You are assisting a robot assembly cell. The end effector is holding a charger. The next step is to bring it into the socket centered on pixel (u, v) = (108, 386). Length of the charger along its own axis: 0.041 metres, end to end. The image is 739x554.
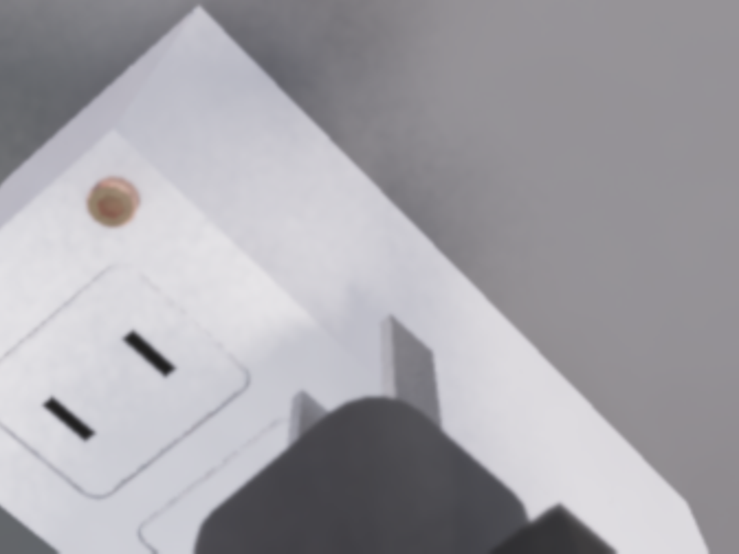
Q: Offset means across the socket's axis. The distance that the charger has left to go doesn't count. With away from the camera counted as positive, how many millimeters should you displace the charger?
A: 11 mm
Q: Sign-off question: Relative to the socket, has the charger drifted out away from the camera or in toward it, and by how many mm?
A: In toward the camera, 11 mm
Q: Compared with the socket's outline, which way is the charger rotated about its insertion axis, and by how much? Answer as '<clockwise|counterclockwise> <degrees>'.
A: counterclockwise 3
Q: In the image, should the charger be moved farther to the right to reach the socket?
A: No
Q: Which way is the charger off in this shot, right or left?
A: It's off to the right.
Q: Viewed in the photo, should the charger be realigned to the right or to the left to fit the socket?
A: Left
